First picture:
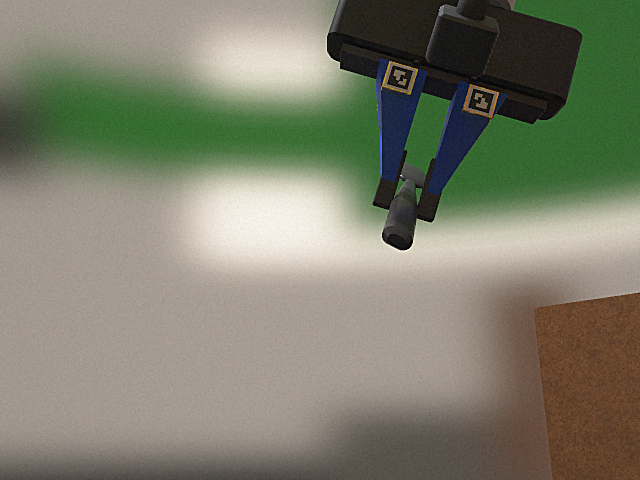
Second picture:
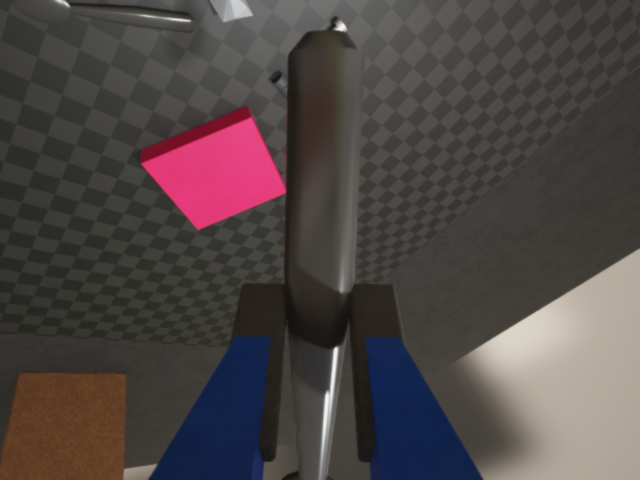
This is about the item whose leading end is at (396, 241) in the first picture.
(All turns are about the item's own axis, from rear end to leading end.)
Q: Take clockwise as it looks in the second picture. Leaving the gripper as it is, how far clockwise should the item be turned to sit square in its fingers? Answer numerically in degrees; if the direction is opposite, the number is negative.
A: +11
